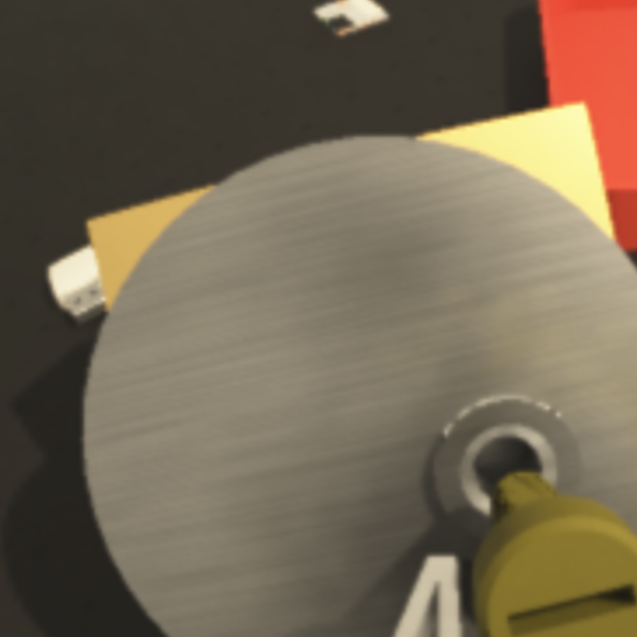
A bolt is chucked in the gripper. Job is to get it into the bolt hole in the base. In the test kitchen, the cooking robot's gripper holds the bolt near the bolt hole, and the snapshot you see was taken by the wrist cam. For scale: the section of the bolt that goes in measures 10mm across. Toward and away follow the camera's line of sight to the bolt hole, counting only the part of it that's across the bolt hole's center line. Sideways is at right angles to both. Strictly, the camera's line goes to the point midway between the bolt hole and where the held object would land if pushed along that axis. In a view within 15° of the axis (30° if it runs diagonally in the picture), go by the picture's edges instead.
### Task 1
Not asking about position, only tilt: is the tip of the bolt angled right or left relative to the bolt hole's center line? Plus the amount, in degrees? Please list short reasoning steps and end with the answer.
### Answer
Tip at [524, 504]
30 mm back along its center line: [558, 579]
If it were straight, that would be at [558, 581]
The difference has a component of 1.0 px right
At about 9.26 px/mm, that's 1.0 / 9.26 = 0.1 mm
Its tail end leans asin(0.1 / 30) = 0° that way
Answer: 0°
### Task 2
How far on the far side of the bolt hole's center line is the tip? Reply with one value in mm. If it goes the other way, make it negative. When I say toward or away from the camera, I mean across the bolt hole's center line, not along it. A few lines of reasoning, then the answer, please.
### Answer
Tip at [524, 504], bolt hole at [509, 472]
Gap along the axis ≈ 9.9 mm
Pushed straight in, it lands at [515, 486]
Its miss has a component of 15.7 px to the far side
Scale that way ≈ 6.38 px/mm
Offset = 15.7 / 6.38 = 2.5 mm
Answer: 2.5
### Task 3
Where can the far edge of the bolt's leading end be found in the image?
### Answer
[537, 534]
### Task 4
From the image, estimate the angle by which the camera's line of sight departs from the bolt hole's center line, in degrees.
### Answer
16°
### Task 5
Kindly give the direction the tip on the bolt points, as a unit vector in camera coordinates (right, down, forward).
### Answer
[0.00, -0.15, 0.99]
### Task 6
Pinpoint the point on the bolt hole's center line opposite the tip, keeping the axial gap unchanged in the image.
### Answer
[516, 489]
